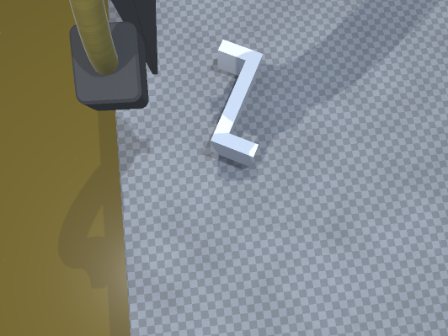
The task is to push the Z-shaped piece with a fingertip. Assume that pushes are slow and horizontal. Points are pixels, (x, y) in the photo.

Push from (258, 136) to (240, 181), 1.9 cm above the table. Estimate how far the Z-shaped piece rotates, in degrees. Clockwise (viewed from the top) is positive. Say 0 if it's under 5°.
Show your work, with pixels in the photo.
In the photo, it goes mostly down.
The center of mass is at (236, 103).
The push's line passes right of the center of mass.
Pushing down, right of the center of mass, turns it clockwise.
Answer: 15
